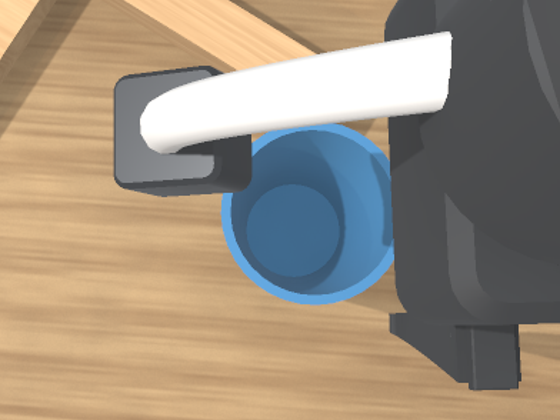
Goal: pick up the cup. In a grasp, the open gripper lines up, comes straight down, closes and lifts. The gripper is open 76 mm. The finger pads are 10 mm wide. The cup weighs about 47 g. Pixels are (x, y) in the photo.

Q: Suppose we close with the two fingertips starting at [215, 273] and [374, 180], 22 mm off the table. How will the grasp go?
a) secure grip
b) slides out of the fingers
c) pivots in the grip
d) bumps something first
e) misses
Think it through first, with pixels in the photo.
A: Way in: clear.
The fingers overlap it by 54 mm from their tips.
Width at the pads: 65 mm
Once gripped, the pads press on it head-on.
Weight: about 47 g
Center of mass: [301, 222], 1 mm horizontally from the middle of where it's gripped
The pads can hold that.
Answer: a
